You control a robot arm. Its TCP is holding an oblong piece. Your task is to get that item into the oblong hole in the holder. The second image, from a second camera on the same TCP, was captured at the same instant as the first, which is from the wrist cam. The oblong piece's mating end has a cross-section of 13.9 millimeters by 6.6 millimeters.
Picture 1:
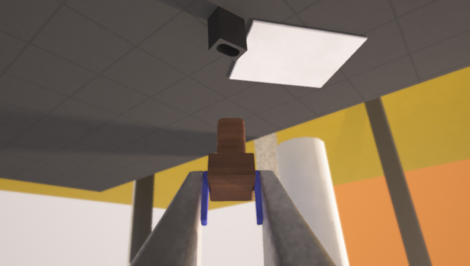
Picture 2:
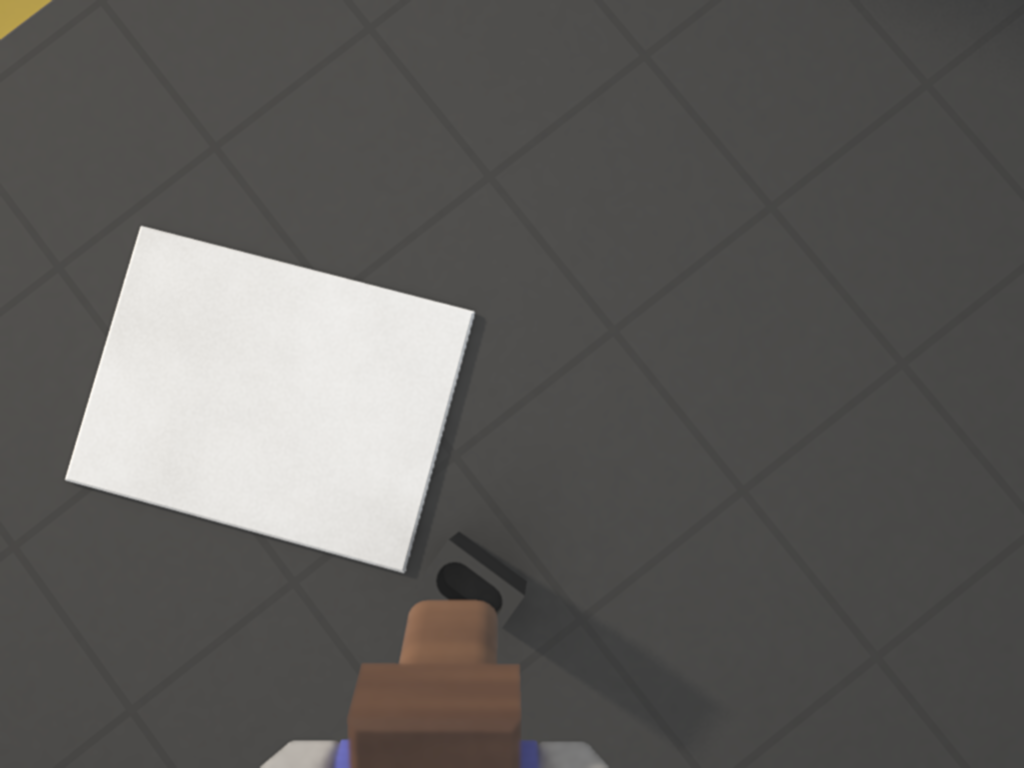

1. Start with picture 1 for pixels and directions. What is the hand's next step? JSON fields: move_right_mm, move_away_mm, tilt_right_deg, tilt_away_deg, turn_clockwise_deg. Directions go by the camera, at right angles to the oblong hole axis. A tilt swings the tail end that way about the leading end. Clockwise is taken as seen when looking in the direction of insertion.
{"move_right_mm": 1.0, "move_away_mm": -2.0, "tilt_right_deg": 2, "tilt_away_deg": 20, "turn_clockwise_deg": 35}
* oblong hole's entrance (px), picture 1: (228, 50)
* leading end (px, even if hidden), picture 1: (230, 121)
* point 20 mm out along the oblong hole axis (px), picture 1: (230, 79)
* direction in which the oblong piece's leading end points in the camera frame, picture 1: [-0.01, -0.73, 0.69]
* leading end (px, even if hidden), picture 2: (453, 616)
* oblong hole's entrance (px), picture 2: (469, 591)
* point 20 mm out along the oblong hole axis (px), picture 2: (460, 606)
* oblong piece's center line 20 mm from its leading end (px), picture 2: (445, 689)
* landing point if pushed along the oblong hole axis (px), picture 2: (474, 581)
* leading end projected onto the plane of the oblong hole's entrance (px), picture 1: (226, 52)
